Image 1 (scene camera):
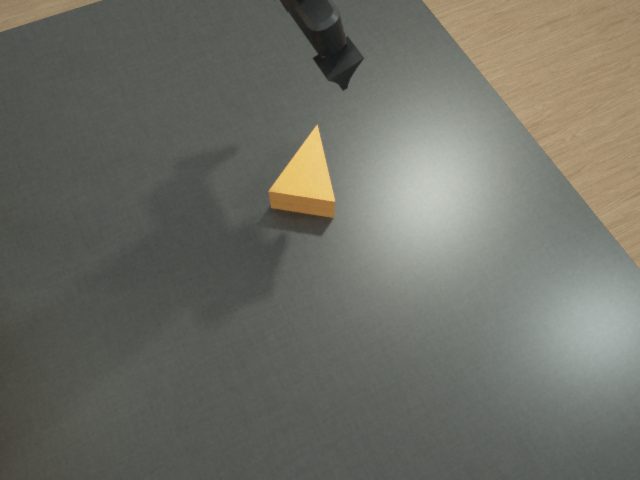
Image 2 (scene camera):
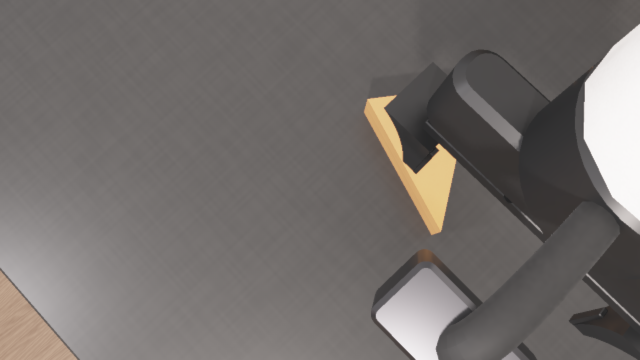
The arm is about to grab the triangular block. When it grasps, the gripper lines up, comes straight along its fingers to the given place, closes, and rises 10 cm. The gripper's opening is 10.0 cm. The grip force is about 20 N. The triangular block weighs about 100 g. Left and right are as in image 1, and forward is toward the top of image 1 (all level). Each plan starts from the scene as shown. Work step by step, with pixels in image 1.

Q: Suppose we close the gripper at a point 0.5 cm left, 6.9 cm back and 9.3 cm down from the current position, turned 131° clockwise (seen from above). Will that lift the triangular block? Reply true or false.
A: Open fingertips: (262, 155) and (356, 173)
Their height above the table: 4.1 cm
Way in: clear.
Between the pads: nothing. They close 0.5 cm short of it.
Answer: false

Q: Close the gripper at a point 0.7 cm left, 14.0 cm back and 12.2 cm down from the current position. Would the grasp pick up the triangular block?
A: Open fingertips: (284, 200) and (329, 278)
Their height above the table: 1.3 cm
Way in: a finger hits the triangular block at (276, 192).
Answer: No.

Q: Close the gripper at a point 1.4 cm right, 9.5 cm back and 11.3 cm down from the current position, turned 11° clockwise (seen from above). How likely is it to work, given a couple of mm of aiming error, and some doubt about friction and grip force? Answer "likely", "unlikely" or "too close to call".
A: Open fingertips: (313, 157) and (341, 237)
Their height above the table: 2.1 cm
Way in: a finger hits the triangular block at (308, 151).
Answer: unlikely

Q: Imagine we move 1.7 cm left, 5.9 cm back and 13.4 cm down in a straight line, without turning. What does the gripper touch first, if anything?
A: Path of the gripper's tip: (314, 45) to (299, 177)
Height above the table: 13.4 cm to 0.1 cm
After 10.8 cm, a finger hits the triangular block at (323, 184).
Answer: The triangular block
